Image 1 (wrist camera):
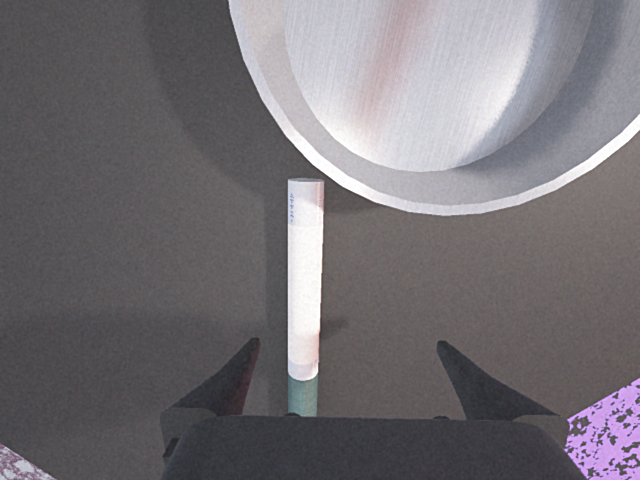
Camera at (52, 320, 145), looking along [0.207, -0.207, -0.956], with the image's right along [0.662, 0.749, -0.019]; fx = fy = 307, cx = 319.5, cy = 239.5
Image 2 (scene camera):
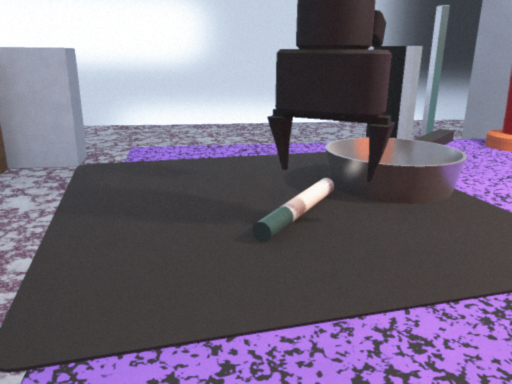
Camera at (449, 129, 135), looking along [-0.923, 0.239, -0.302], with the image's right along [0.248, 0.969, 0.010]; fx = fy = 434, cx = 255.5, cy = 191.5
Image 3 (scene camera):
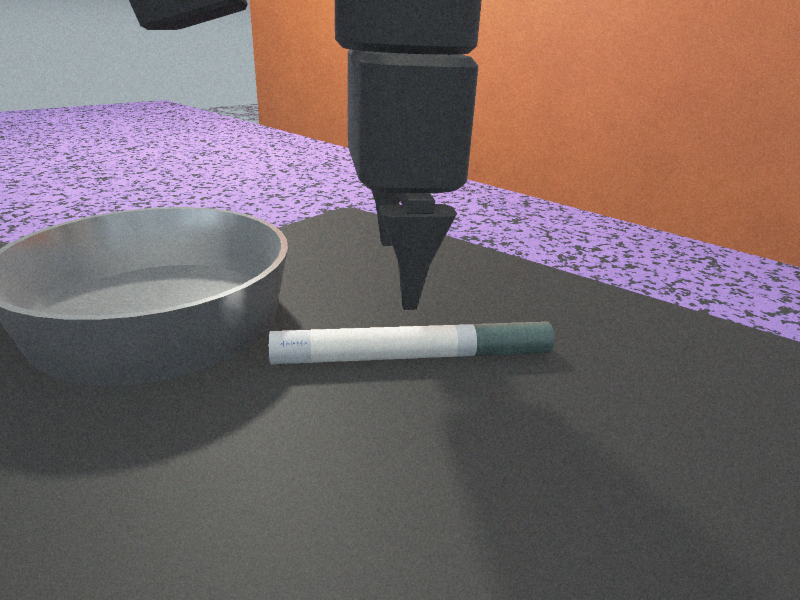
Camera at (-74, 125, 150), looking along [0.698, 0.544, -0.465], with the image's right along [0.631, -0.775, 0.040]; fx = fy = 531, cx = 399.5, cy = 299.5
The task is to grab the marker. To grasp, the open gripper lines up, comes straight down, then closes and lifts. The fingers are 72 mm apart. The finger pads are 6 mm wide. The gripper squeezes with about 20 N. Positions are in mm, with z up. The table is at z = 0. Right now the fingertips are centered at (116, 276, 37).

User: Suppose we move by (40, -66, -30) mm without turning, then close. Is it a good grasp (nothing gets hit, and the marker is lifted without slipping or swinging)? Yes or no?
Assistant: Yes

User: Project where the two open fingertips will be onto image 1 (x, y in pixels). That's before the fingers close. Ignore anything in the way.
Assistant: (237, 420) and (363, 423)

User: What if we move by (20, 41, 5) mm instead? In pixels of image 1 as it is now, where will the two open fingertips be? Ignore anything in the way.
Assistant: (370, 324) and (562, 327)

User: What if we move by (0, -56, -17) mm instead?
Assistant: (188, 384) and (332, 387)

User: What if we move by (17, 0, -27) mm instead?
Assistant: (294, 331) and (437, 334)

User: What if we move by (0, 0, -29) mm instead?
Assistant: (272, 307) and (416, 310)
